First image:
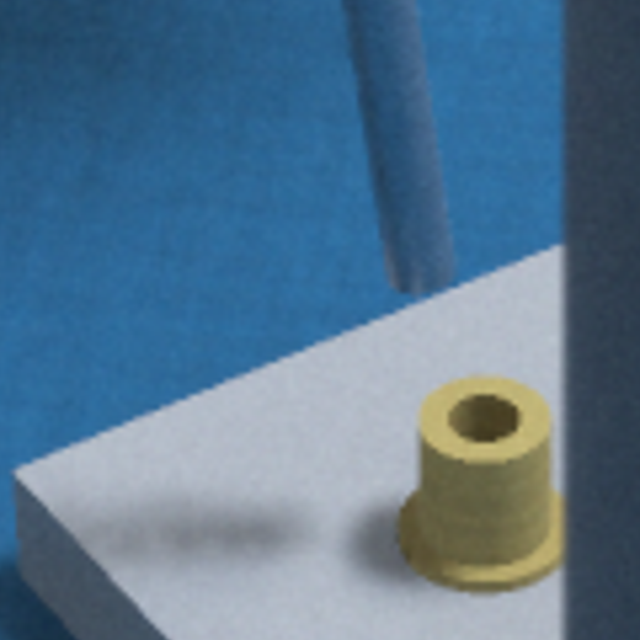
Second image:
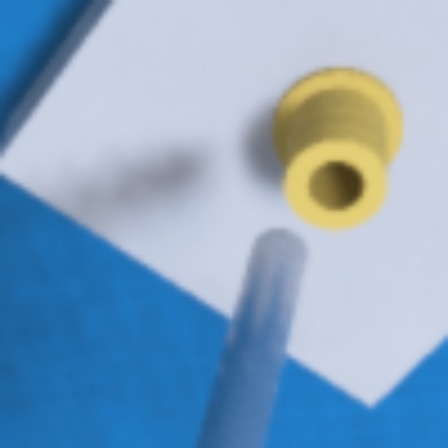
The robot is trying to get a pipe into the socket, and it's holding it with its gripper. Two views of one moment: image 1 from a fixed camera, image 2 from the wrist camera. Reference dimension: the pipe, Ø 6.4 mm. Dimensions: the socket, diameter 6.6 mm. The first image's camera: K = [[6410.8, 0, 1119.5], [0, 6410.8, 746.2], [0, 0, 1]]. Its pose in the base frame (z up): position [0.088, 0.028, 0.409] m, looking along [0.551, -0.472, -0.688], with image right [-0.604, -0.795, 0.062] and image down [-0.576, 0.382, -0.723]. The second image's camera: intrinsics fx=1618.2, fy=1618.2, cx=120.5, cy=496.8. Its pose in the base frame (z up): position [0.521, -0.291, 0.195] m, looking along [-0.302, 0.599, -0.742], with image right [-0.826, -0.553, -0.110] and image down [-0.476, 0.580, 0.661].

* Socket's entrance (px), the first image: (484, 418)
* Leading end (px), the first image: (421, 272)
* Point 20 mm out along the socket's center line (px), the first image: (483, 247)
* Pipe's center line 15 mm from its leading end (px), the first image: (400, 138)
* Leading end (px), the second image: (280, 252)
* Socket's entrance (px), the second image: (336, 186)
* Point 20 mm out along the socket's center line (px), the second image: (334, 281)
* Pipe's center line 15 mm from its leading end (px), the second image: (259, 333)
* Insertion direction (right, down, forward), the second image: [0.11, -0.66, 0.74]
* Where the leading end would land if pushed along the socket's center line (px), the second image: (284, 182)
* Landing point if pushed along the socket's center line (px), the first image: (423, 400)
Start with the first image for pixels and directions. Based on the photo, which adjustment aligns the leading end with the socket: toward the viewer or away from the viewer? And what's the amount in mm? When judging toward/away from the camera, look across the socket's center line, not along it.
2.5 mm toward
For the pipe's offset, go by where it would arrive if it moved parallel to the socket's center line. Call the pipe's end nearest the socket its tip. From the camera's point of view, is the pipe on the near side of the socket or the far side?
The far side.
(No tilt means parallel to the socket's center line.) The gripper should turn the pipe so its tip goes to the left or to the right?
So the tip goes to the left.
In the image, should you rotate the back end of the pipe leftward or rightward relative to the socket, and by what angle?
Rightward, 6°
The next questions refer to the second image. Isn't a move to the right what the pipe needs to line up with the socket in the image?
Yes
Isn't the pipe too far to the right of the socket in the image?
No
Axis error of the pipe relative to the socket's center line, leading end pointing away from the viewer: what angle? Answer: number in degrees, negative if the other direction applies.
-1
